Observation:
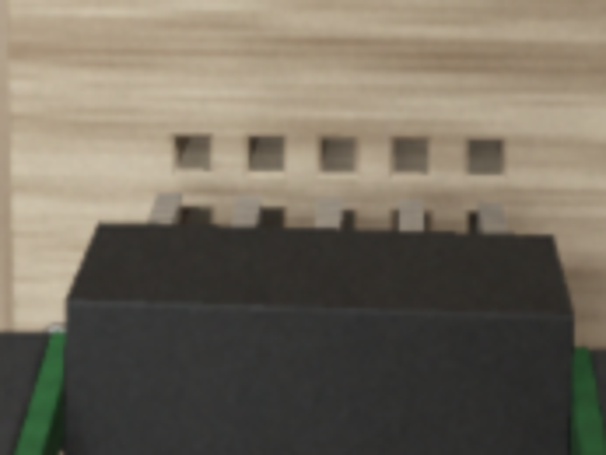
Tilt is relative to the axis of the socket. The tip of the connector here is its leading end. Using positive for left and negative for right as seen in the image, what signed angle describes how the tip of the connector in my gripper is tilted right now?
3°
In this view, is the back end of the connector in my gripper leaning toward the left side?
No
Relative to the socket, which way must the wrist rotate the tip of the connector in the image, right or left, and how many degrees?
Right, 3 degrees
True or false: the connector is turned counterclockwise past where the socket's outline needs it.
False
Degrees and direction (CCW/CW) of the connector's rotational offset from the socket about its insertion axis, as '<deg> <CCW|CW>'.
2 CW
